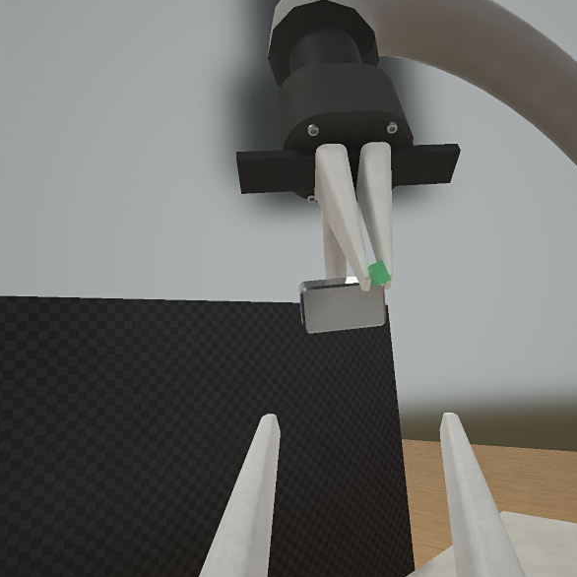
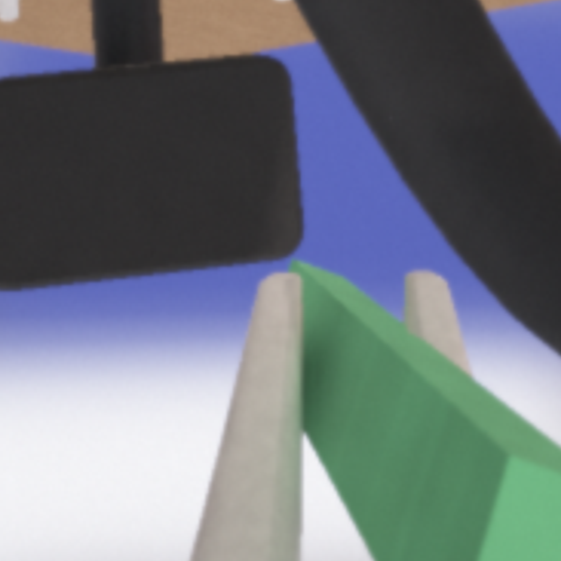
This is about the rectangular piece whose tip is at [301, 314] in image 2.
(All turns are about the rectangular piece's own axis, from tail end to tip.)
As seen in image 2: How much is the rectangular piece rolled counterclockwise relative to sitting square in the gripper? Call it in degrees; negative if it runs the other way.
-20

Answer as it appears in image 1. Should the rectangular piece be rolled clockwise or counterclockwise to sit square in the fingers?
clockwise

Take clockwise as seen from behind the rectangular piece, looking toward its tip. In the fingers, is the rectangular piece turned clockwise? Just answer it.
yes

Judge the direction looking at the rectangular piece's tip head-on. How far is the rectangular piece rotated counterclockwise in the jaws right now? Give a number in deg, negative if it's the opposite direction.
20

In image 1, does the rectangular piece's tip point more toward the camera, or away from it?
toward
